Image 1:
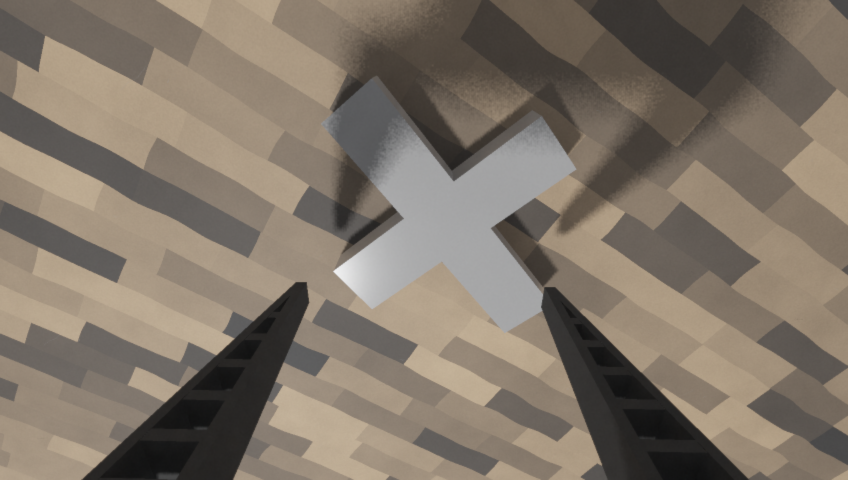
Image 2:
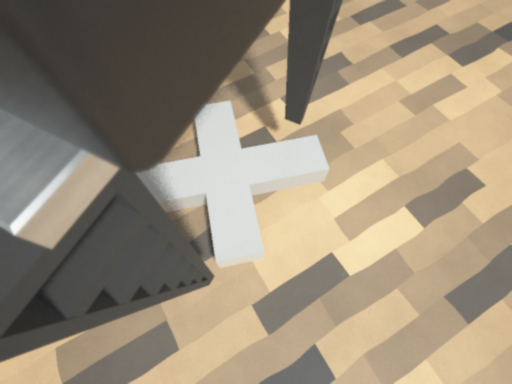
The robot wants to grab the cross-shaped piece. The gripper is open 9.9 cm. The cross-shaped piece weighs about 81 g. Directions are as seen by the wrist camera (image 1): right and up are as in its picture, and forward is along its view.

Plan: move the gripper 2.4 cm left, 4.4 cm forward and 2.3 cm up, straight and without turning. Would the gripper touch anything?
Yes.

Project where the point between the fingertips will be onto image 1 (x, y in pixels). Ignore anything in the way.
(379, 240)

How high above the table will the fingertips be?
-1.7 cm

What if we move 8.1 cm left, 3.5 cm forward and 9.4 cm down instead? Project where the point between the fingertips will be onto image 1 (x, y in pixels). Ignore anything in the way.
(266, 470)
